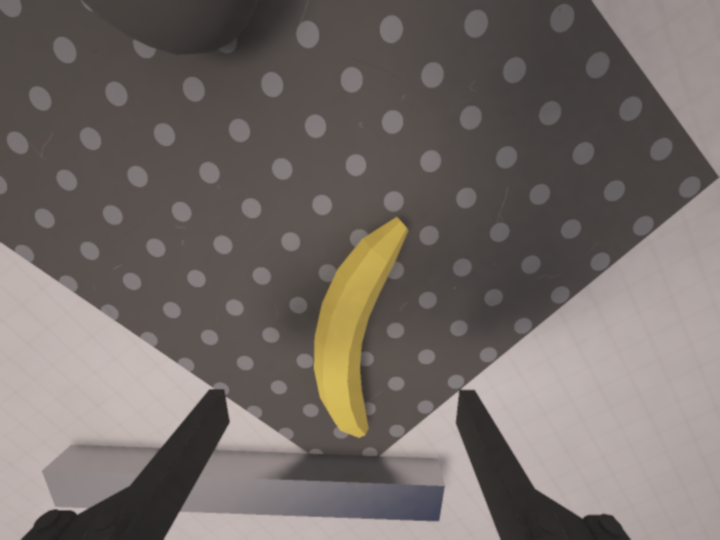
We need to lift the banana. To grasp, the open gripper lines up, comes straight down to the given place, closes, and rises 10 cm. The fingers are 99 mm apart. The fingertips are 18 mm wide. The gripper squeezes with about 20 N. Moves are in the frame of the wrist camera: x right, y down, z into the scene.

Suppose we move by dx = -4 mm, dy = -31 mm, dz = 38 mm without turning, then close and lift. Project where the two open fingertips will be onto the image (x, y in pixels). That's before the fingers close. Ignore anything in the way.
[251, 320] and [426, 319]

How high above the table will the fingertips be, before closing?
7 mm

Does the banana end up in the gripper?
Yes.

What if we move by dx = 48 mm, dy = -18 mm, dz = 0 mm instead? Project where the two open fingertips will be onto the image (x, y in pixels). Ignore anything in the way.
[338, 364] and [569, 364]

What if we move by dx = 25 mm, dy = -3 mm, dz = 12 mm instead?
[290, 389] and [501, 389]

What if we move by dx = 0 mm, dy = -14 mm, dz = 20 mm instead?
[245, 360] and [443, 360]
